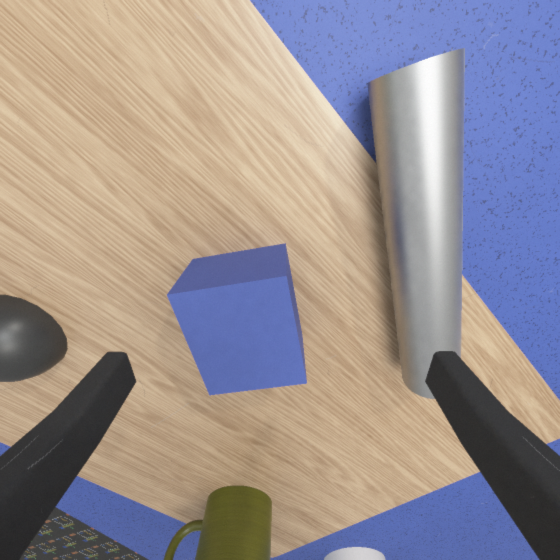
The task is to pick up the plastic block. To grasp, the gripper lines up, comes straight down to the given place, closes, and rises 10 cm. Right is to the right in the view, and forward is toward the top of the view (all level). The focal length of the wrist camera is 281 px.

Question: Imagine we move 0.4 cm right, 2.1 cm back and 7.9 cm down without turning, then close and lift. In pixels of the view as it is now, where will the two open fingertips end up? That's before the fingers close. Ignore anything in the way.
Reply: [204, 301] and [370, 301]

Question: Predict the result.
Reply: A finger hits the plastic block on the way in.
